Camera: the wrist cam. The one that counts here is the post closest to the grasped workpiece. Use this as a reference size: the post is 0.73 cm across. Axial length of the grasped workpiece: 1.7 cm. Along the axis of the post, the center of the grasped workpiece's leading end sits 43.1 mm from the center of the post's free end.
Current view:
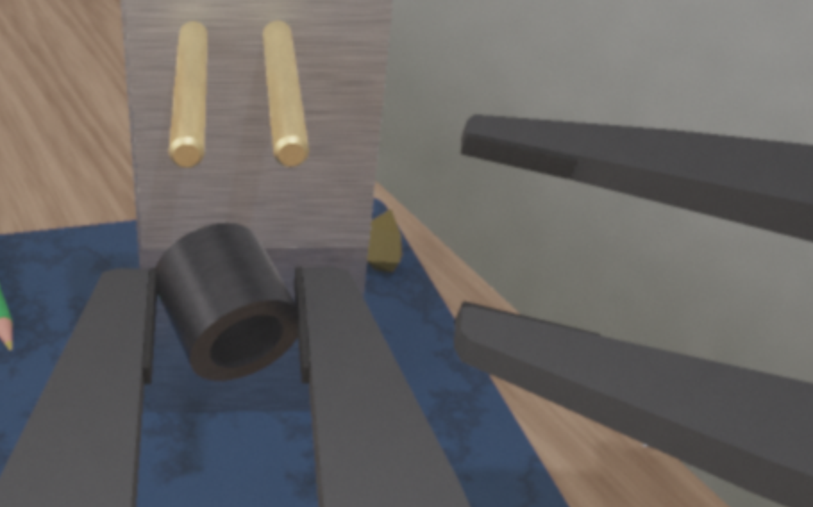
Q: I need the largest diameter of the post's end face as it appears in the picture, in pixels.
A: 26 px
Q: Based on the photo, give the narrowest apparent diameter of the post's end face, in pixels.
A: 23 px
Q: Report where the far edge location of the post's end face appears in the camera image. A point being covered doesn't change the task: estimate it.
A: (186, 166)
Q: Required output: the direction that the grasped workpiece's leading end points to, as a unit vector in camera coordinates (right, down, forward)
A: [-0.37, -0.72, 0.59]
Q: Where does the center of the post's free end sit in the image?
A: (186, 155)
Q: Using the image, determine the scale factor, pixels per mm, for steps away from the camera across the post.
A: 4.3
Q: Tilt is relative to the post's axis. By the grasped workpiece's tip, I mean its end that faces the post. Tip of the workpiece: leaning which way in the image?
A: Left
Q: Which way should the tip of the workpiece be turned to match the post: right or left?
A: Right
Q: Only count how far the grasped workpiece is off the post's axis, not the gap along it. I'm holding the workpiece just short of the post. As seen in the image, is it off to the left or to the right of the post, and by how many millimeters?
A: To the right, 4.4 mm
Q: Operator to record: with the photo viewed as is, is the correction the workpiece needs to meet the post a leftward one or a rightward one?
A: Leftward
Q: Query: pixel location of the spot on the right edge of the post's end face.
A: (199, 155)
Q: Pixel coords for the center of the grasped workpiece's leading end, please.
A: (206, 263)
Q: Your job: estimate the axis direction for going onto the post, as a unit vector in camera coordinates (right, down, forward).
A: [0.00, -0.60, 0.80]
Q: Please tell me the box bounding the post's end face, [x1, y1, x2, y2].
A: [173, 143, 199, 166]
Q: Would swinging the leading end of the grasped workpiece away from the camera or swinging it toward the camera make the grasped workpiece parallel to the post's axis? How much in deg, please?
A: Away, 12.7 degrees
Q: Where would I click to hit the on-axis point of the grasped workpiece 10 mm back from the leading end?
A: (229, 307)
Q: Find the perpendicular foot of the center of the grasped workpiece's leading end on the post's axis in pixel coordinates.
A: (179, 280)
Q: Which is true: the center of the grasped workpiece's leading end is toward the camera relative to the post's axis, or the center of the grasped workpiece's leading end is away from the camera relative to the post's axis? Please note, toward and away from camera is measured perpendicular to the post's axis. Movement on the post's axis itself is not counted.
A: Toward
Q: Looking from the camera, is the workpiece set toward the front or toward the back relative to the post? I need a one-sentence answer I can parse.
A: It is set toward the front.
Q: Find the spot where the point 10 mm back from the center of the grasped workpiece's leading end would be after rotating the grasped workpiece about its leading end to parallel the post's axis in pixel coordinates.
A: (205, 300)
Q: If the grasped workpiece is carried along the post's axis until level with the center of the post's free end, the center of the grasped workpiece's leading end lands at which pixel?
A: (208, 140)
